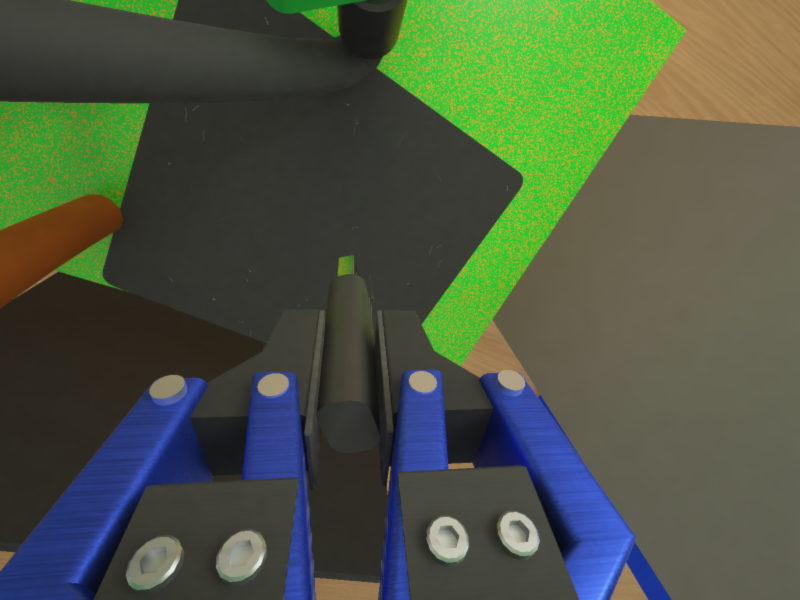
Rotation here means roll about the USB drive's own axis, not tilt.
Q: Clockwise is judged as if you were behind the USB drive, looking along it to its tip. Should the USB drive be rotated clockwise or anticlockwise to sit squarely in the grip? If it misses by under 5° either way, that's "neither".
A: Clockwise
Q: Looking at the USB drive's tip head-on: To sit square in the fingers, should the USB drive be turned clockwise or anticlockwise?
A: Anticlockwise
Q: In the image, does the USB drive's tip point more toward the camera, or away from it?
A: Away
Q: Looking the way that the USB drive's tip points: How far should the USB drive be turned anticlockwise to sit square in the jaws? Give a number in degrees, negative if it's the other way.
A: -15.5
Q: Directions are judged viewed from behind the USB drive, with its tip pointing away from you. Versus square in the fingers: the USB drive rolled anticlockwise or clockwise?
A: Anticlockwise
